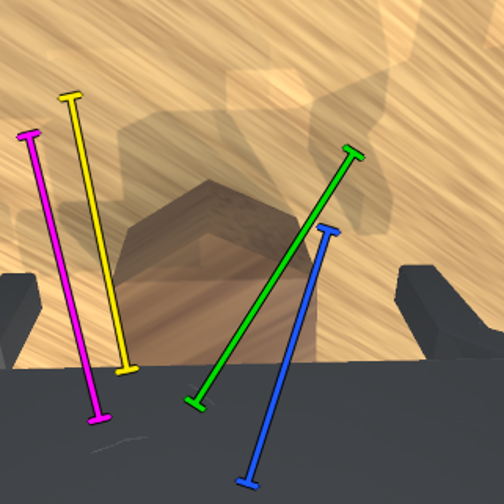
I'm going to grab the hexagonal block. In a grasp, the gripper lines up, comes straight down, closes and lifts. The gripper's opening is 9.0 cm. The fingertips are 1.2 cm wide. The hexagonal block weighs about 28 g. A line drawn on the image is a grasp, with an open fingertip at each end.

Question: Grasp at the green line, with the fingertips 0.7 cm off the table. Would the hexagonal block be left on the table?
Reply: No
